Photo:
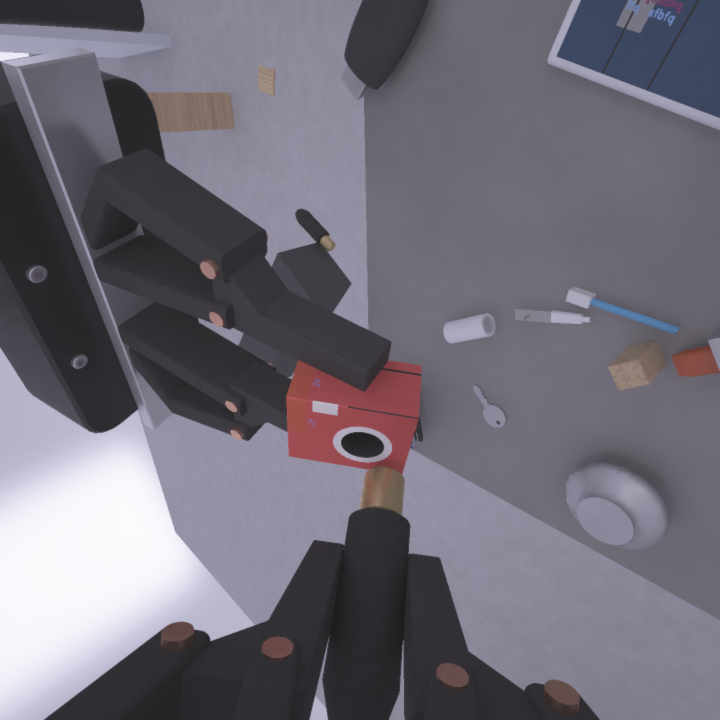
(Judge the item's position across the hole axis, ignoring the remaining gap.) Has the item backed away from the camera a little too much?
Yes
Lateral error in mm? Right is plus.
6.8 mm
